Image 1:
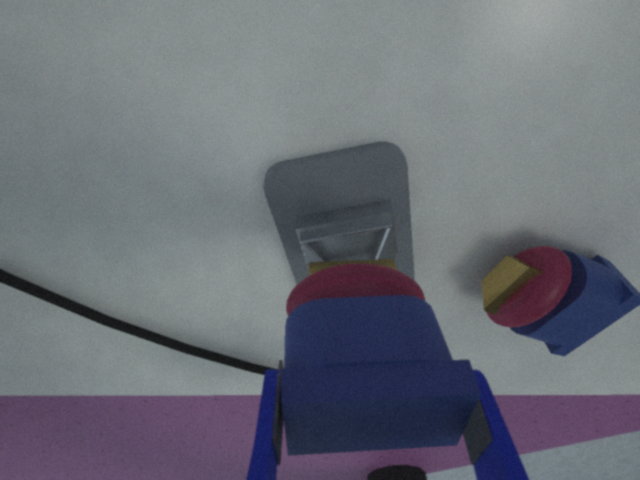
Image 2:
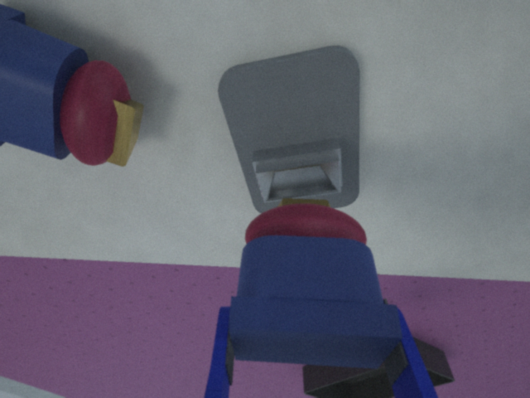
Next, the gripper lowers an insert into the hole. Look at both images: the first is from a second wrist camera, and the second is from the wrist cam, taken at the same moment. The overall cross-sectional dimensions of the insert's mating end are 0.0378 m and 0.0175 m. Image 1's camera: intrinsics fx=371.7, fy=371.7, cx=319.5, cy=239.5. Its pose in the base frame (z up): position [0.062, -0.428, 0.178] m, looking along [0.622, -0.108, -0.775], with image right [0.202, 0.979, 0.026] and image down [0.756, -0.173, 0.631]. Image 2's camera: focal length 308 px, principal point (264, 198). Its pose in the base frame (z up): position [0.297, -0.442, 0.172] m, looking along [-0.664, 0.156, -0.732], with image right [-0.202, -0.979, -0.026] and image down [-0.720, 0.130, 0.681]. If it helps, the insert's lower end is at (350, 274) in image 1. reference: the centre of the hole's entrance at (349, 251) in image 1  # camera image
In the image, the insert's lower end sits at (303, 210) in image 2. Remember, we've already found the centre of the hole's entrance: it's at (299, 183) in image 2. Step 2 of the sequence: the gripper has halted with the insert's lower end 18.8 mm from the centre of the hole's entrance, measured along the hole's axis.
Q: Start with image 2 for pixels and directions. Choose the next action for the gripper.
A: Tilt the insert's tail end 2 degrees to the right, pivoting on its tip. Roll it 12 degrees anticlockwise, as seen from its tail end. Shift the insert 0.0010 m to the left and 0.0026 m nearer to the camera. Then push it straight in.
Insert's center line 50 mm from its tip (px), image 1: (367, 371)
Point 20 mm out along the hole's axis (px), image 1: (353, 280)
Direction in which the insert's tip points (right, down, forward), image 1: [-0.06, -0.60, 0.80]
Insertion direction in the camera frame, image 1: [-0.03, -0.63, 0.78]
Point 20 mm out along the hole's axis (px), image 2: (301, 208)
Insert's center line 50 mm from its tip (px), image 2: (307, 299)
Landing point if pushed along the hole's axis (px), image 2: (301, 186)
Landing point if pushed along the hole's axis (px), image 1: (346, 247)
